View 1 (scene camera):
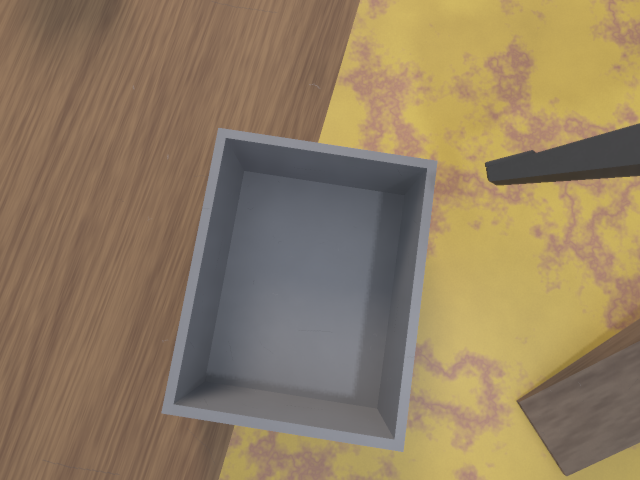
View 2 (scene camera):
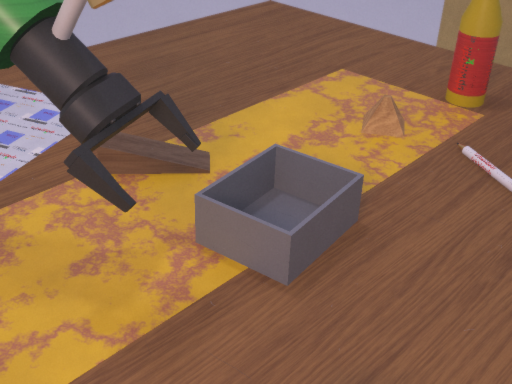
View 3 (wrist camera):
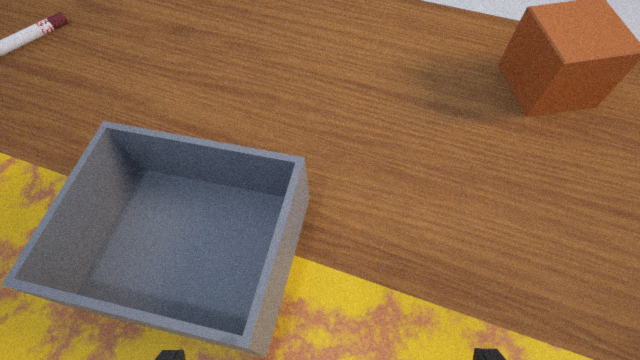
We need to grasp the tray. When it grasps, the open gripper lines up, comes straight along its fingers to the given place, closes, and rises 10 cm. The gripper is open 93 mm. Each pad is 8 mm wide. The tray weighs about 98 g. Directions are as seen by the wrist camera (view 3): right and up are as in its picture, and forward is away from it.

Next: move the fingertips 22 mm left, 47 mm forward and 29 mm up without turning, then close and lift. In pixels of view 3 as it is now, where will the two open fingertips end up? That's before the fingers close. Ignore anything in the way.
[172, 244] and [380, 242]

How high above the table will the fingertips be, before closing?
56 mm

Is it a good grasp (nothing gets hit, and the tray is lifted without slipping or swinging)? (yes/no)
no
